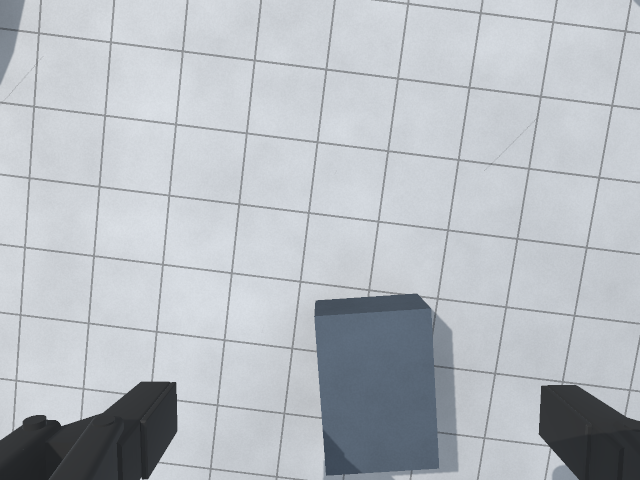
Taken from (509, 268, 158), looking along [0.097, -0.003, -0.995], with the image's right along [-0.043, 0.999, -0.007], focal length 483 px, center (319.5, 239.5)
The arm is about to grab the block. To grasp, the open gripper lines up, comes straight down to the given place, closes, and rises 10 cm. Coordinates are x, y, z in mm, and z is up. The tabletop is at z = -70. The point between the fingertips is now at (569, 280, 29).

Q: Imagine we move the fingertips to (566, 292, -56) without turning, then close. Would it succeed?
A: Yes

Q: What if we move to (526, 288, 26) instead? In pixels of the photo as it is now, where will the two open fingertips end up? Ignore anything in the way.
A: (212, 255) and (578, 258)

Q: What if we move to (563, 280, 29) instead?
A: (177, 389) and (540, 392)

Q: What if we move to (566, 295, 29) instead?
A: (233, 398) and (596, 402)

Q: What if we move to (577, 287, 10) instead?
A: (218, 408) and (535, 411)
